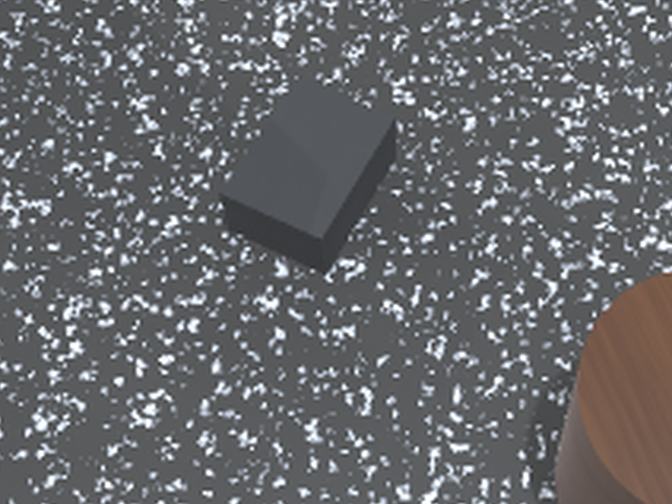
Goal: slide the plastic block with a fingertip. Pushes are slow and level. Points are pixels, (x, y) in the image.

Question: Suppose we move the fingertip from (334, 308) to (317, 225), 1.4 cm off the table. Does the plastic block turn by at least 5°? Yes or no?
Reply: No
